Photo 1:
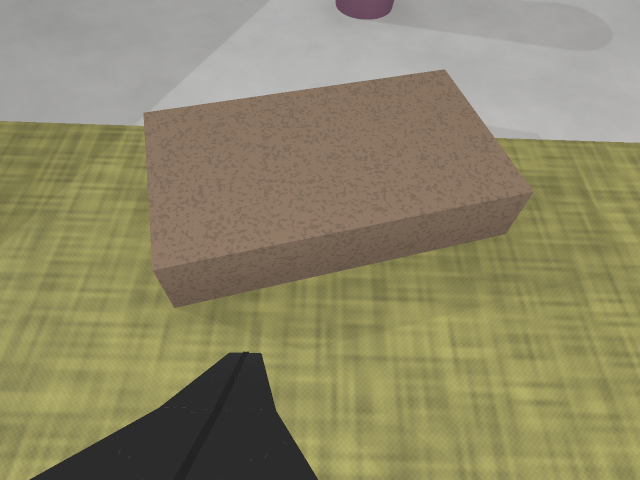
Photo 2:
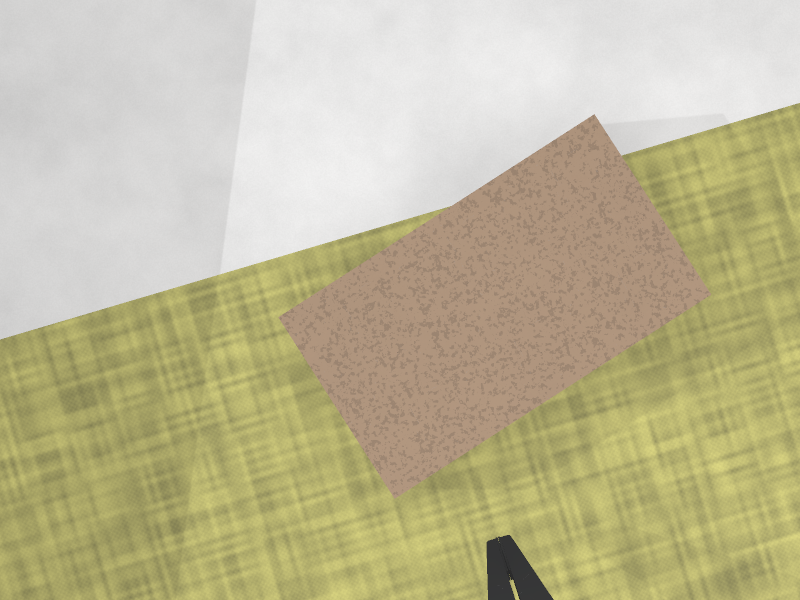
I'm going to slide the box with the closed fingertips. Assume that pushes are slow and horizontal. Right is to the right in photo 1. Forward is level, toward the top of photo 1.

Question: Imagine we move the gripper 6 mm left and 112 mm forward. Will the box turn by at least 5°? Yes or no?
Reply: Yes
